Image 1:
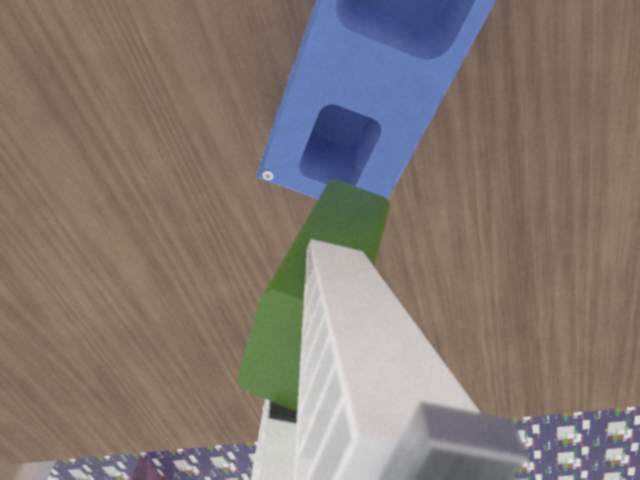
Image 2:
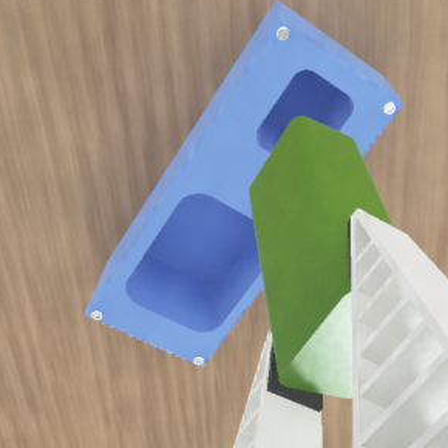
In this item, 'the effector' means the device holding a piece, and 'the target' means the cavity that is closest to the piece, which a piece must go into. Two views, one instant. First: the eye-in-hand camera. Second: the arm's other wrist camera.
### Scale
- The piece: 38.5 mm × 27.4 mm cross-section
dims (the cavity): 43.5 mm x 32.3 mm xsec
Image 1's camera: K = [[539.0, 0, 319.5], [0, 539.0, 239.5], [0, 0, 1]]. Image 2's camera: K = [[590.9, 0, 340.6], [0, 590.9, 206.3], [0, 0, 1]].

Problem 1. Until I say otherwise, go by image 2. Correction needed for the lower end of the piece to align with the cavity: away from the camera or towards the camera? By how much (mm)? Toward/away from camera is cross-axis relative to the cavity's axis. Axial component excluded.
Away, 4 mm
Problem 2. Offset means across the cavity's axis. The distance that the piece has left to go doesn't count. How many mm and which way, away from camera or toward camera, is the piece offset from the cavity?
4 mm toward the camera.
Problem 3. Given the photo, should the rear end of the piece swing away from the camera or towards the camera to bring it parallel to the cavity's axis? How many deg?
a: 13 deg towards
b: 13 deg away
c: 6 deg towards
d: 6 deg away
a
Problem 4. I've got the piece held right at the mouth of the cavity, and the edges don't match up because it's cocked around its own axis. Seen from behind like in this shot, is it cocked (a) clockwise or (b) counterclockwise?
b
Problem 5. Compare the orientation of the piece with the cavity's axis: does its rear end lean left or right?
Right
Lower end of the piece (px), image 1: (346, 229)
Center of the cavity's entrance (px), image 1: (338, 149)
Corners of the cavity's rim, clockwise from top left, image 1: (323, 100), (386, 123), (352, 193), (294, 173)
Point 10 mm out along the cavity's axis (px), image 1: (337, 159)
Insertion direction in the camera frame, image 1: [0.07, -0.61, 0.79]
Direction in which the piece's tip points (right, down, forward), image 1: [0.22, -0.45, 0.87]
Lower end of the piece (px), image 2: (302, 168)
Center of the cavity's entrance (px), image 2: (304, 121)
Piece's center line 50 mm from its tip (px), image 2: (329, 262)
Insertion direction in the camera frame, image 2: [-0.12, -0.44, 0.89]
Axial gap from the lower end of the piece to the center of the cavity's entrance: 65 mm
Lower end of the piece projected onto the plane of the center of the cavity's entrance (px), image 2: (293, 115)
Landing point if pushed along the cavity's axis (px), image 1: (350, 152)
